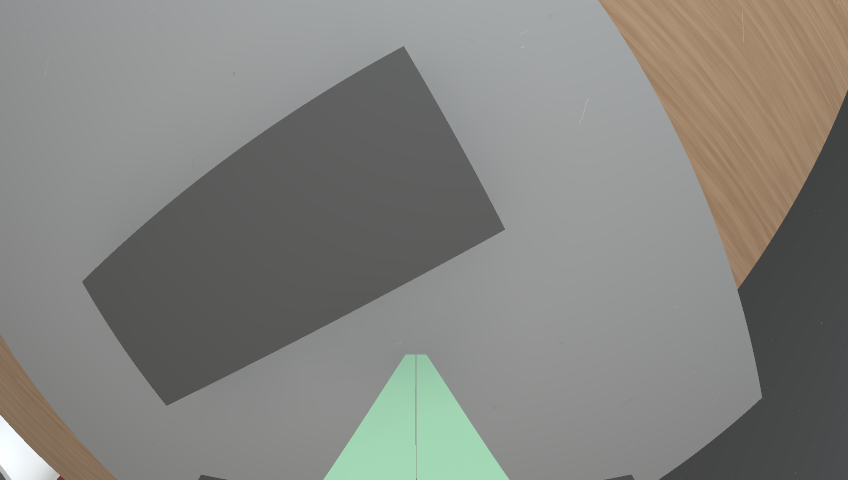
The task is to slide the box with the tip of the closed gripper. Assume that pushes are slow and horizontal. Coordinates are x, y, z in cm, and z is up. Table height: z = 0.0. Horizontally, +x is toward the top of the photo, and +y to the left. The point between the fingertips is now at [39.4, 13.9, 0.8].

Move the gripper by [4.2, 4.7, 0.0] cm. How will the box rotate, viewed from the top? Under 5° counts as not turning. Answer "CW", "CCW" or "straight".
straight

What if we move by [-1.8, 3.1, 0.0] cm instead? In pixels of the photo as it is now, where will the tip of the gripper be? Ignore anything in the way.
[332, 409]

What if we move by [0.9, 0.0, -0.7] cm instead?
[417, 339]
